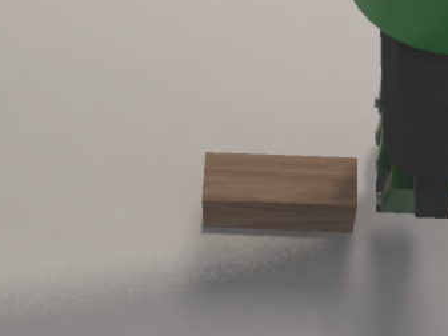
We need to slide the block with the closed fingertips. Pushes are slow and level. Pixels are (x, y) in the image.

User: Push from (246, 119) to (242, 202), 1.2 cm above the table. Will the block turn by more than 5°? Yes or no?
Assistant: Yes

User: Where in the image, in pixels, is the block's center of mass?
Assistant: (279, 192)
